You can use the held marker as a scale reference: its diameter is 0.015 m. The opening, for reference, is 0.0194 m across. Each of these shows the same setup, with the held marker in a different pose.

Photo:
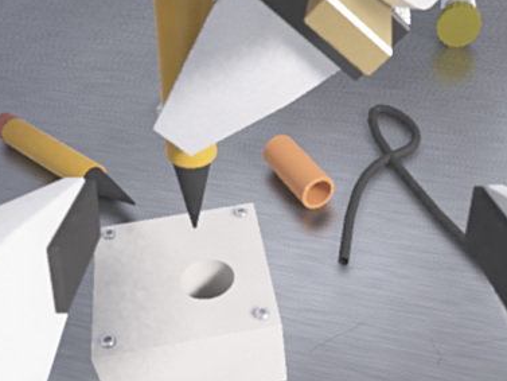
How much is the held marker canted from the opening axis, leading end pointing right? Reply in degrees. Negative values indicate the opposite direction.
-6
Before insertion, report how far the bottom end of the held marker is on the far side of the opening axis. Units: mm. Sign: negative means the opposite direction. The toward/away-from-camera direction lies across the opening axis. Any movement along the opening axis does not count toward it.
2.9
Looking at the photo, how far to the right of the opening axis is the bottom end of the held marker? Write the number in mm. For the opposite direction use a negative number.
-0.7
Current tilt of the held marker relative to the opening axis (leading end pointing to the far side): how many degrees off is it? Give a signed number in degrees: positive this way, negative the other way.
2

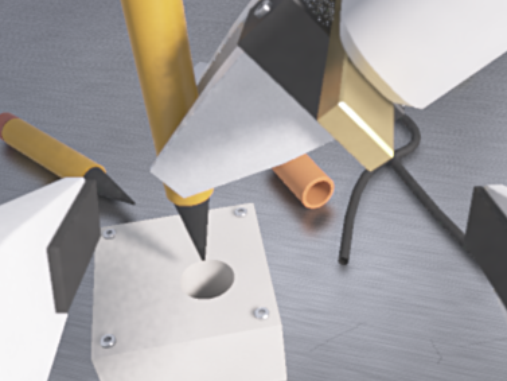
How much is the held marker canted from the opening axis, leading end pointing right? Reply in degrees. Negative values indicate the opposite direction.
0
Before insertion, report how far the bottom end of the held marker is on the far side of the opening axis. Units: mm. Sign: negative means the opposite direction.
0.0
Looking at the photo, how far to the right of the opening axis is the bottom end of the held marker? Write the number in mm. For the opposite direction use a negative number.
0.0
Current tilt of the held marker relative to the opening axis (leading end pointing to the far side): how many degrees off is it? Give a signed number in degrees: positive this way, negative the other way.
0

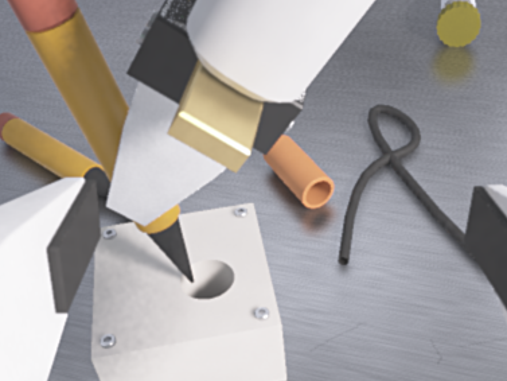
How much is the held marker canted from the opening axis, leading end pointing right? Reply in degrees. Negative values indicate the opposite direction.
12
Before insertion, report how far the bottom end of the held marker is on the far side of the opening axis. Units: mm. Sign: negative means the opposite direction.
-0.1
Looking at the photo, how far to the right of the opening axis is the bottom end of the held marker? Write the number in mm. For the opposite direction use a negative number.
-5.3
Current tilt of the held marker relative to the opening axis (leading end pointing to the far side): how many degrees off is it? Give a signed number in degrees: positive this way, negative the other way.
-4

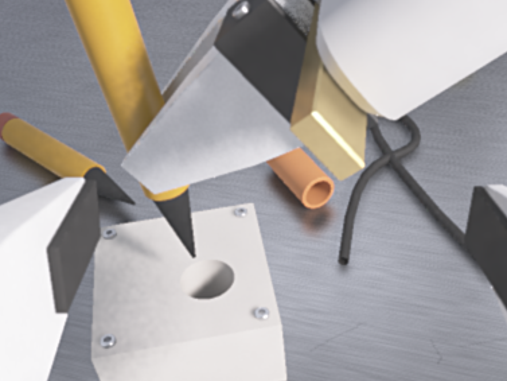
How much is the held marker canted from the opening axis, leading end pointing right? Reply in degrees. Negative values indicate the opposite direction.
7
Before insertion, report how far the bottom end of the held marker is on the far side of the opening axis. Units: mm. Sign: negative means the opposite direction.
-1.1
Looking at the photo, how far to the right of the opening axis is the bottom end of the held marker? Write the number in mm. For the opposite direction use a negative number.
-2.9
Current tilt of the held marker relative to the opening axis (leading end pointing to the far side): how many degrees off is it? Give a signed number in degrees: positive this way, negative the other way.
-3

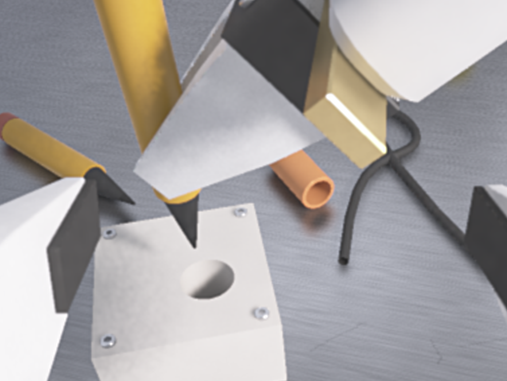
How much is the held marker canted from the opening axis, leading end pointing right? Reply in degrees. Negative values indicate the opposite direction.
2
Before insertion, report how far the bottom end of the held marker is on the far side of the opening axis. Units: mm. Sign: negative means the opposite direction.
0.7
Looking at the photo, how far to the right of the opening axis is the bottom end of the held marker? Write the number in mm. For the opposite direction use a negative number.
-2.0
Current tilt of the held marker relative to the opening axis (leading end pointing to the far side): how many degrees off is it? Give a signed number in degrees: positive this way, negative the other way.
8

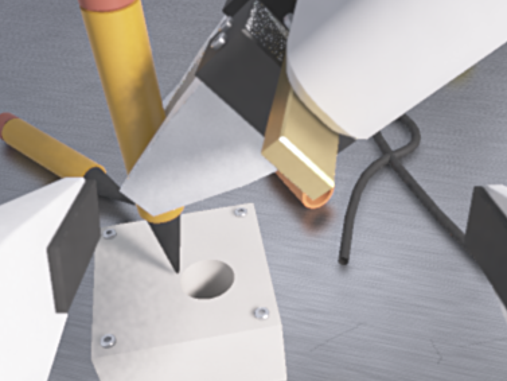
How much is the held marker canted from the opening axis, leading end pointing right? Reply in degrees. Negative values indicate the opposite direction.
0
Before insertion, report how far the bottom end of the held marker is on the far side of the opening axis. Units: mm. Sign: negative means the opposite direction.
4.5
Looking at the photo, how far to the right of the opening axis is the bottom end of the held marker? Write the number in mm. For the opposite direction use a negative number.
-9.6
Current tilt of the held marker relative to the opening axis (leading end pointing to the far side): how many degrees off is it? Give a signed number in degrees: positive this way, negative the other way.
1

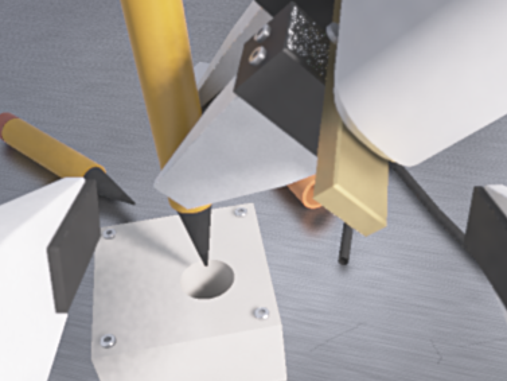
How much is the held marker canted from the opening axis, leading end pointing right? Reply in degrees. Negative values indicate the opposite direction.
0
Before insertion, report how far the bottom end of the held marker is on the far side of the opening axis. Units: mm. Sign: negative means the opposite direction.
0.6
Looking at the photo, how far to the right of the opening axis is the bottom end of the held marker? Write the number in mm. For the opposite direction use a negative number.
0.5
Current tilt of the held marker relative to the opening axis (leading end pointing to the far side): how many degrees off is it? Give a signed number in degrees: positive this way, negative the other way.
0
